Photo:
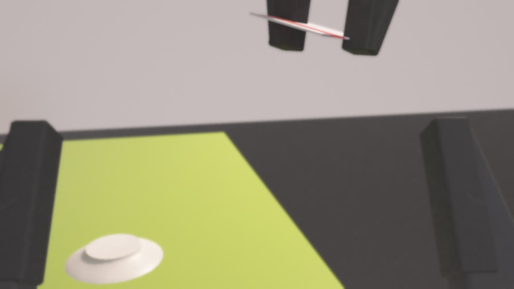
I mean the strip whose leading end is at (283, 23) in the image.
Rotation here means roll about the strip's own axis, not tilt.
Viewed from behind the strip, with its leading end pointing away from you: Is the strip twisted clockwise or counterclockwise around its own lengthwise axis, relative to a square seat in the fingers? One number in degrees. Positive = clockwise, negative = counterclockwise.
-12
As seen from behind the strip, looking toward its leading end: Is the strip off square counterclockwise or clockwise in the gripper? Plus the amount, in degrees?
counterclockwise, 12°
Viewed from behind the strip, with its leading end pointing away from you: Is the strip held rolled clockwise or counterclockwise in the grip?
counterclockwise
